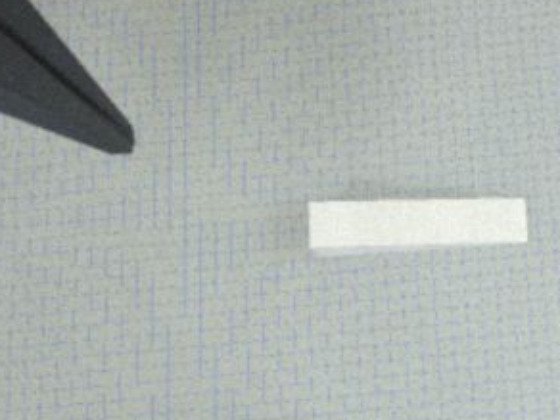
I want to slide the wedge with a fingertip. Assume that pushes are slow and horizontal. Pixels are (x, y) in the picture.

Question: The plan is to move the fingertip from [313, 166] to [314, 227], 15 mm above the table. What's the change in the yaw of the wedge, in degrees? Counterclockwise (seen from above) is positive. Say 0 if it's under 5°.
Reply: 15
